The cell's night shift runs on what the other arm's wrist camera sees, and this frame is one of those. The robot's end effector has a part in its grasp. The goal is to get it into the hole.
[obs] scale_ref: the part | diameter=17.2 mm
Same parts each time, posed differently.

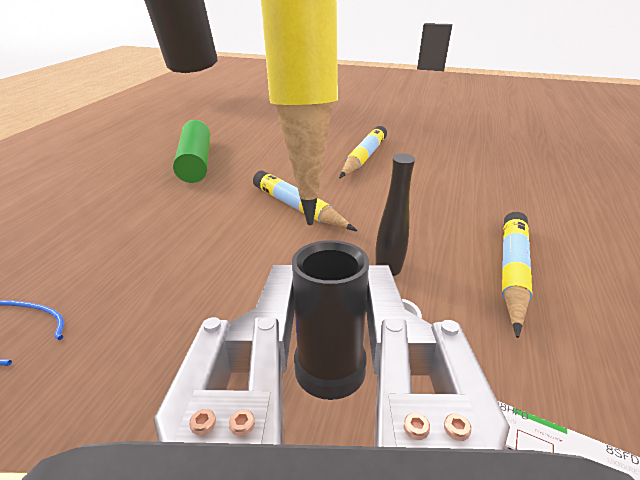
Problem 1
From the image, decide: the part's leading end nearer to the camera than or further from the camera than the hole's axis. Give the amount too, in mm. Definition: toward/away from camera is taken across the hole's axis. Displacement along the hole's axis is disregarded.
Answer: Nearer, 3.2 mm

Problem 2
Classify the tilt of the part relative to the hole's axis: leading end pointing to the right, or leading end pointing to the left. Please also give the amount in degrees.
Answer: Right, 1°
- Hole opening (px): (330, 260)

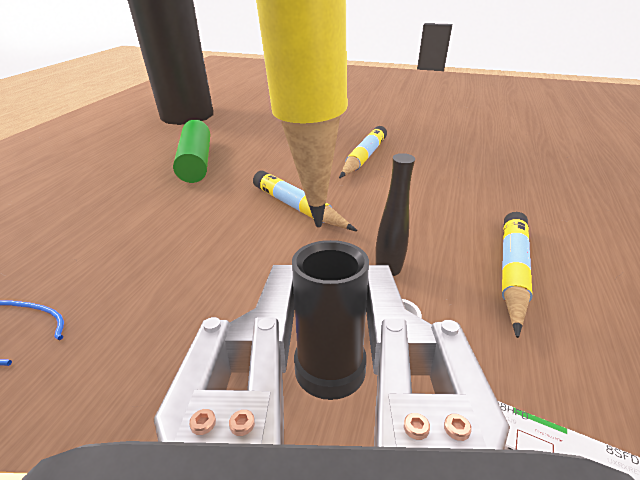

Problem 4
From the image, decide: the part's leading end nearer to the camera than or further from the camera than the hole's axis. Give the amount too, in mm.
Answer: Nearer, 5.4 mm

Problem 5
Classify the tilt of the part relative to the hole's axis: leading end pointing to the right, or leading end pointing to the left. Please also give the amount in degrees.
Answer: Right, 3°
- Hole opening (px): (330, 260)

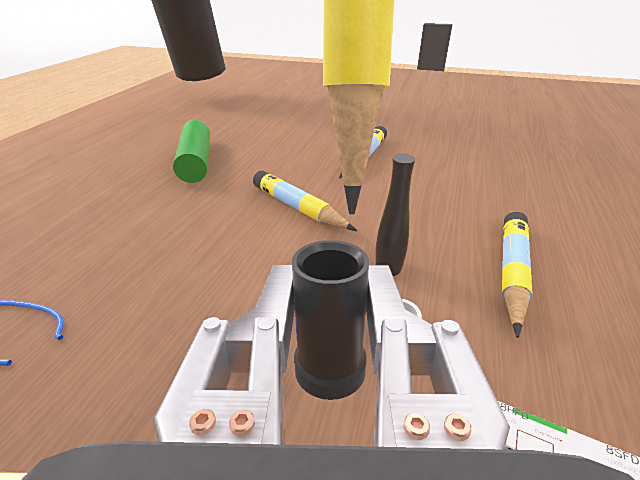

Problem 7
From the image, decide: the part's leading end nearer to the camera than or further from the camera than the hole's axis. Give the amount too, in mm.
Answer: Nearer, 2.6 mm

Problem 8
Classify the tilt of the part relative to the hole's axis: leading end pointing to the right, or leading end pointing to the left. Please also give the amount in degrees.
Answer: 0°
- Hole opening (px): (330, 260)

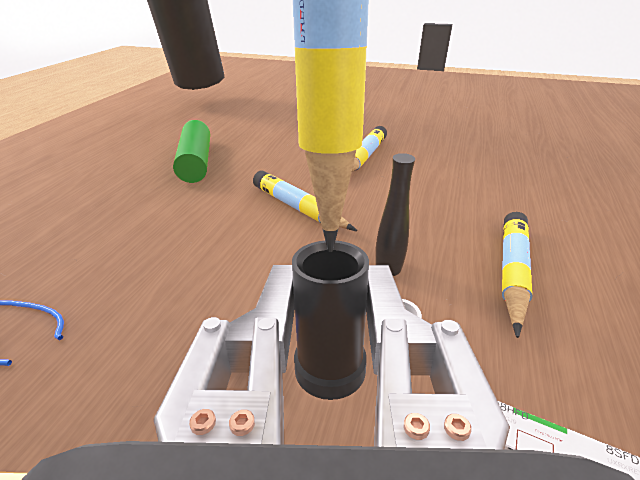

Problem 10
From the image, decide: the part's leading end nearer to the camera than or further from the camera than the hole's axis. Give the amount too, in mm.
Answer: 0.0 mm

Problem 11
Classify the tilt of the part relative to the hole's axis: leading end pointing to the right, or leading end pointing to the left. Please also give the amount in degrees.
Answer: 0°
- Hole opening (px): (330, 260)

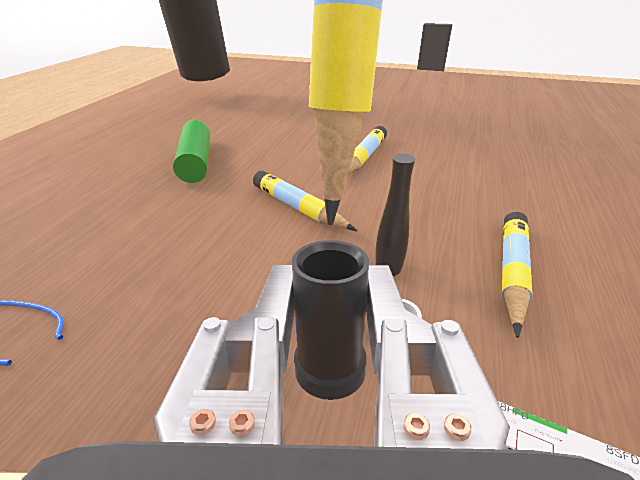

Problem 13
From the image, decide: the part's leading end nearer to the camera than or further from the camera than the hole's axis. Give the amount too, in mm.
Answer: Further, 2.8 mm

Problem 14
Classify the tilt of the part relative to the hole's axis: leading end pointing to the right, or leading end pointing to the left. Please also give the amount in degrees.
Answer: Left, 4°
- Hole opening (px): (330, 260)

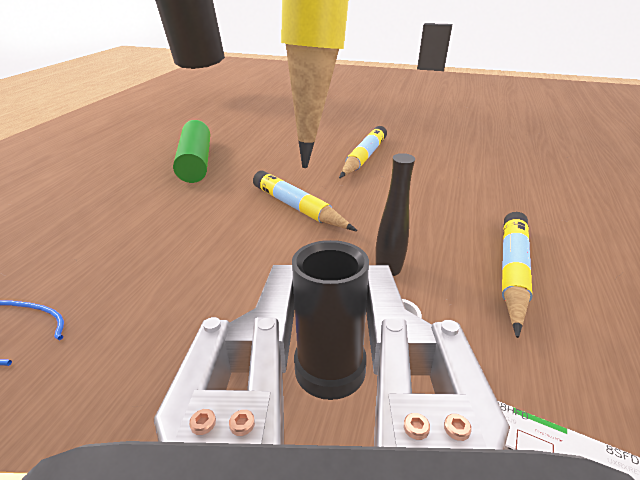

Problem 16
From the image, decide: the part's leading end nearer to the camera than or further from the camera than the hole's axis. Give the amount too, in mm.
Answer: Further, 13.6 mm

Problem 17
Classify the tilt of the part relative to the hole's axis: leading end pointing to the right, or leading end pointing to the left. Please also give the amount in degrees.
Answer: Left, 5°
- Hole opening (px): (330, 260)

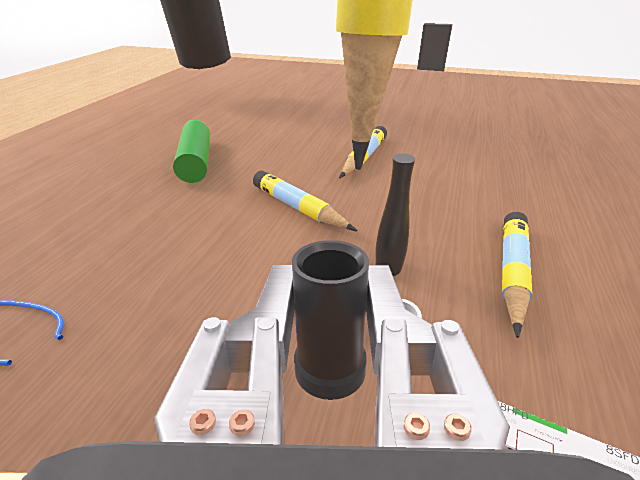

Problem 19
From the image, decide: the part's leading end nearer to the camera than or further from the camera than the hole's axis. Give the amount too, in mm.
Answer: Further, 3.6 mm

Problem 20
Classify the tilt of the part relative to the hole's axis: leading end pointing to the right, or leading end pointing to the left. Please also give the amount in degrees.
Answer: Left, 3°
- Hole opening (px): (330, 260)

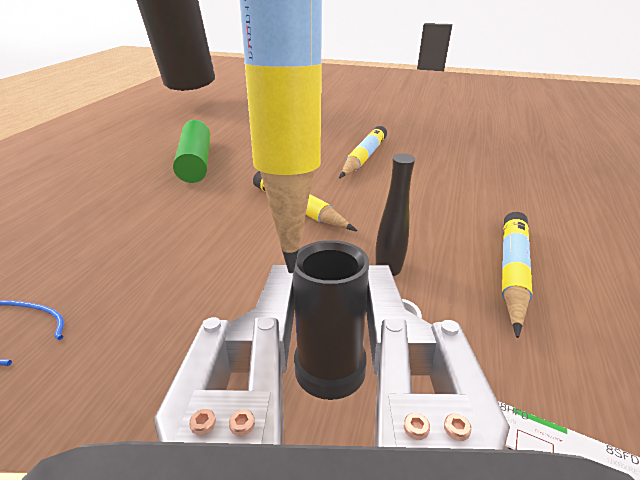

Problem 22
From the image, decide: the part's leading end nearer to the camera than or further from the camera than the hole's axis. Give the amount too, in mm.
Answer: Nearer, 6.9 mm

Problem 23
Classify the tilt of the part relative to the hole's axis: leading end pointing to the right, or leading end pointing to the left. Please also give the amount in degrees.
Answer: Left, 1°
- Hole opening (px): (330, 260)
